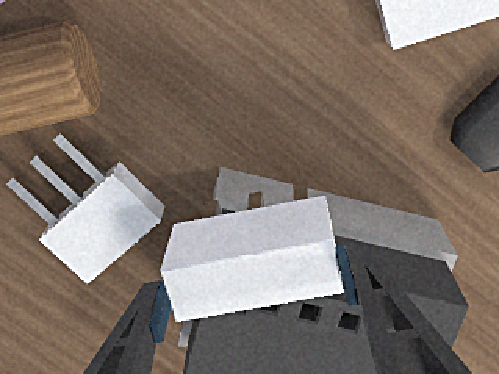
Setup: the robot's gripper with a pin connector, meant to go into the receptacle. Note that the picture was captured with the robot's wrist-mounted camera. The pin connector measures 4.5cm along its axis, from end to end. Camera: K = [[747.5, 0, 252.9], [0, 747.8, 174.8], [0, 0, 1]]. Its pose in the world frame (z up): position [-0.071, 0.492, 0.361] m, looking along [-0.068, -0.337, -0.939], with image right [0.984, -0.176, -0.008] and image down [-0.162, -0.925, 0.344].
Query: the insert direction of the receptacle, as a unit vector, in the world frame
[0.00, 0.00, -1.00]
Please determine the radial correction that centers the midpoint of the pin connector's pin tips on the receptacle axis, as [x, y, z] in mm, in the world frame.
[8.5, -39.7, 0.0]
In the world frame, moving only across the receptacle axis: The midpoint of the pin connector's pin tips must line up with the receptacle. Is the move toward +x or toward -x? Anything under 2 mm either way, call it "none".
+x
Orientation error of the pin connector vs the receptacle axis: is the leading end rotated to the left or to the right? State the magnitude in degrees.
1.1° right
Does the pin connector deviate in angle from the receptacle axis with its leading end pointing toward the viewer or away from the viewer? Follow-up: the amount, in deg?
1.2° toward
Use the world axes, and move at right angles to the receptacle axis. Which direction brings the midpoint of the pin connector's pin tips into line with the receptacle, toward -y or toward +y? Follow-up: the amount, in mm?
39.7 mm -y
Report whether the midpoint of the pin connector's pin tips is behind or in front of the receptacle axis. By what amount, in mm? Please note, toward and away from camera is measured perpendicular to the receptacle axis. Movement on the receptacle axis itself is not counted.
38.6 mm in front
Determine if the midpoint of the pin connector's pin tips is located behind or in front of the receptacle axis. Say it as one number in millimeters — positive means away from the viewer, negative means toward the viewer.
-38.6
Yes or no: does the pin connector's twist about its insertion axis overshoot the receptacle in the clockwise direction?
No
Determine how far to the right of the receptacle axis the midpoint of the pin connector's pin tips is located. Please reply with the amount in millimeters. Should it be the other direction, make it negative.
-12.5
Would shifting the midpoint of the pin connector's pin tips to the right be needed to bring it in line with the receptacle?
Yes
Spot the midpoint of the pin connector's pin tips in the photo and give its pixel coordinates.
(256, 198)
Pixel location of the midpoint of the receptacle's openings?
(309, 313)
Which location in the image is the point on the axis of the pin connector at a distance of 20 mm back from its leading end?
(254, 231)
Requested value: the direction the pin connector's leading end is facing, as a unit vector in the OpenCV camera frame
[0.03, -0.36, 0.93]
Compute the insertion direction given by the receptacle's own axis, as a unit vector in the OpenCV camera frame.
[0.01, -0.34, 0.94]
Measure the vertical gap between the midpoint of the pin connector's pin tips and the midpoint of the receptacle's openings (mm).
4.2
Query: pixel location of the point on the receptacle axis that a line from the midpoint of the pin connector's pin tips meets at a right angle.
(310, 321)
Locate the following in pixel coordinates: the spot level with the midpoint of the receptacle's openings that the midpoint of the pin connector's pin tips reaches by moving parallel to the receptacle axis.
(256, 192)
